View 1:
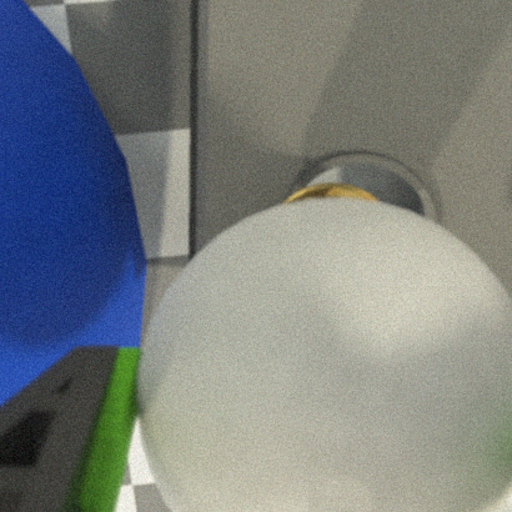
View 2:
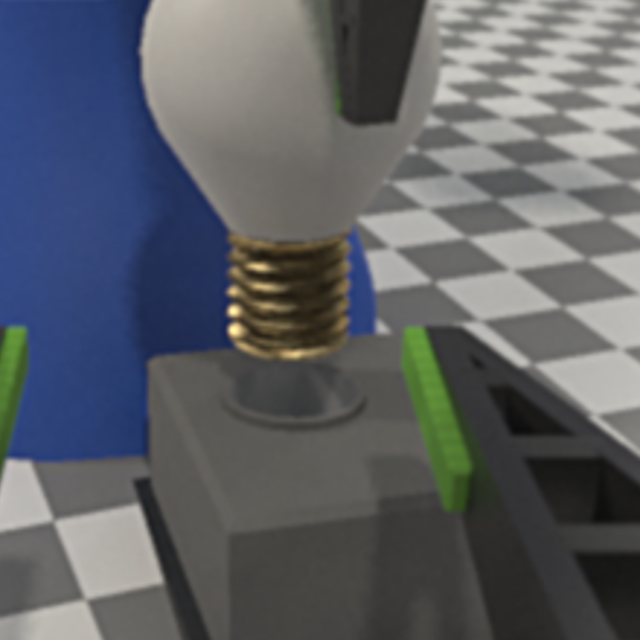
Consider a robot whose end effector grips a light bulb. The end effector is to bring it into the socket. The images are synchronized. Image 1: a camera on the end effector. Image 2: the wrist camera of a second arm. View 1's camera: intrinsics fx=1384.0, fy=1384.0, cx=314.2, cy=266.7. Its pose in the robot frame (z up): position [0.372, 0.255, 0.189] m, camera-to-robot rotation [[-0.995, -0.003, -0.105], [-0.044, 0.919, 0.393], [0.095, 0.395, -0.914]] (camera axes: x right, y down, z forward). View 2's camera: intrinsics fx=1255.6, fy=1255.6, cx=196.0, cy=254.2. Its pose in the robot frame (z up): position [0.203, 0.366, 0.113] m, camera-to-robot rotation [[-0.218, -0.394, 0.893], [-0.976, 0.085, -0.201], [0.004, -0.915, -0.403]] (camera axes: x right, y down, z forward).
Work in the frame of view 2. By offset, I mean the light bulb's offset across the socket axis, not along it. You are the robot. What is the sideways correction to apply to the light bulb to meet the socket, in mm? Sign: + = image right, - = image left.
+0.7 mm
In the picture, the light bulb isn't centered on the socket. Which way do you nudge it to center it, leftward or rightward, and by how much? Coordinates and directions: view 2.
Rightward, 0.7 mm
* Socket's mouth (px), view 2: (293, 390)
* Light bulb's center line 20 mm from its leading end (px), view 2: (289, 201)
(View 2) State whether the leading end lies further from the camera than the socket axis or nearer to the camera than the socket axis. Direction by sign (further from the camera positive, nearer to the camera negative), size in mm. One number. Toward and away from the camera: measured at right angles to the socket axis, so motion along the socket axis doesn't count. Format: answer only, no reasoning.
3.5
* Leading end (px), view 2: (288, 338)
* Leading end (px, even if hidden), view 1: (331, 243)
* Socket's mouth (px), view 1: (358, 228)
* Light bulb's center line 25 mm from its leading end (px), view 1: (334, 331)
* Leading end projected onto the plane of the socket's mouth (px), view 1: (331, 225)
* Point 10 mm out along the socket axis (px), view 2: (293, 322)
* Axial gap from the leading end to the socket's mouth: 6.2 mm
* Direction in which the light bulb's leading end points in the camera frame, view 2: [0.02, 0.95, 0.32]
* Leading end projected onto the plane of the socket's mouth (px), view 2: (288, 379)
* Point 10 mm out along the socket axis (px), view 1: (361, 259)
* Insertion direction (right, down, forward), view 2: [0.02, 0.95, 0.32]
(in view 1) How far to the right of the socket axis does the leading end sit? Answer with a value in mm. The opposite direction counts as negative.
-3.5
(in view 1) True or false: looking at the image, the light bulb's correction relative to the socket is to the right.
True
